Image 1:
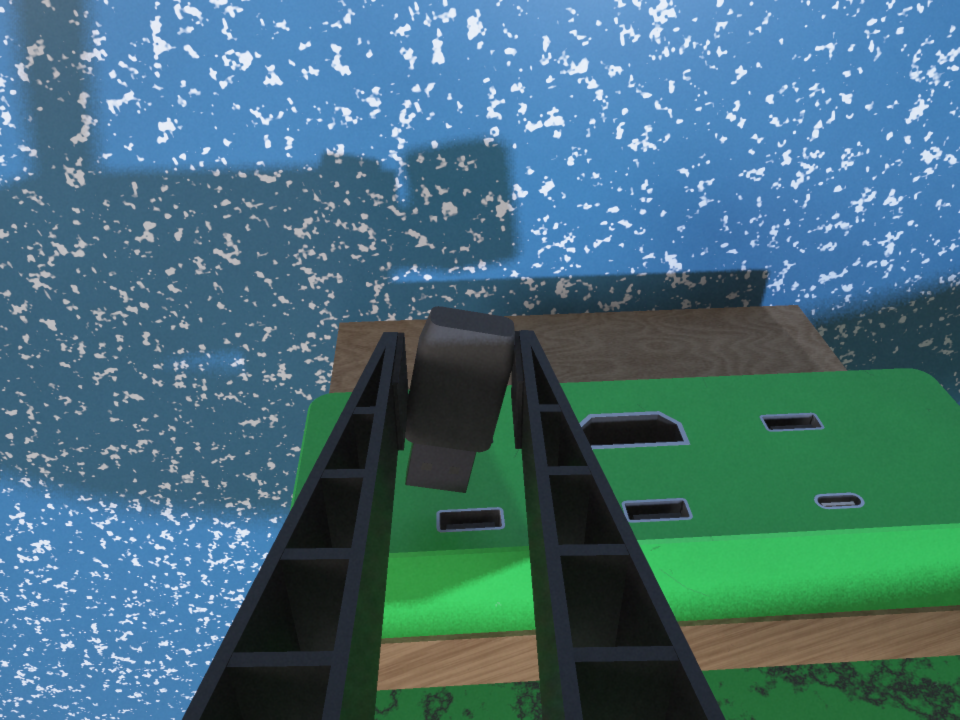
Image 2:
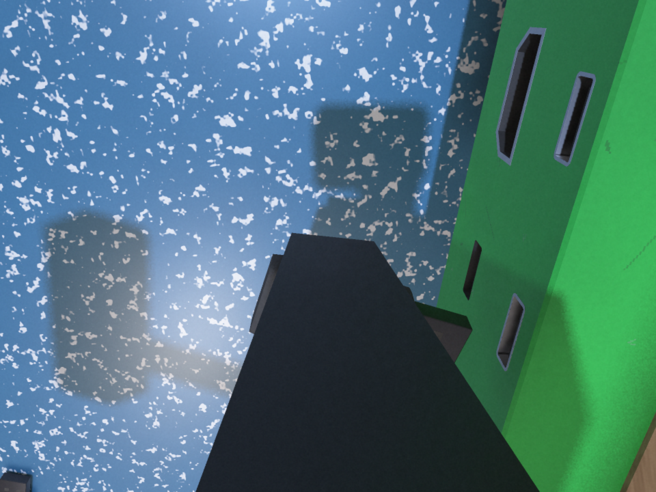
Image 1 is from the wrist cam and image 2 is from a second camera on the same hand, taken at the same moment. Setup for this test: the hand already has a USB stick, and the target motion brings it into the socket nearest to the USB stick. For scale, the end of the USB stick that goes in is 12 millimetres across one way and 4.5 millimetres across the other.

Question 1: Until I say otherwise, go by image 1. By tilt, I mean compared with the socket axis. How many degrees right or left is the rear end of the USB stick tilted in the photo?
12° right.
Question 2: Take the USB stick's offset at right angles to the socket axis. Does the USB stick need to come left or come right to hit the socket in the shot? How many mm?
Right, 6.6 mm
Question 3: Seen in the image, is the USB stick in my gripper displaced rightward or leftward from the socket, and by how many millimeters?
Leftward, 6.6 mm
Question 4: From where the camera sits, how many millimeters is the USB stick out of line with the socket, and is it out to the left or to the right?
6.6 mm, to the left
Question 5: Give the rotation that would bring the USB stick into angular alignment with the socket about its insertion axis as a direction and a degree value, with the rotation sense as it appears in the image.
anticlockwise 3 deg
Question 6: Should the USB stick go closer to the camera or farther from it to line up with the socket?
Closer
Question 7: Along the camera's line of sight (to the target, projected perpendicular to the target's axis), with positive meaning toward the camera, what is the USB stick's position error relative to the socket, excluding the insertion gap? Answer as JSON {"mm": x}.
{"mm": -3.4}
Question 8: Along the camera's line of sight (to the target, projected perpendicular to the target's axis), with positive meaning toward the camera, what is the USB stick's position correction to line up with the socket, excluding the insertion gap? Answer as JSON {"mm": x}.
{"mm": 3.4}
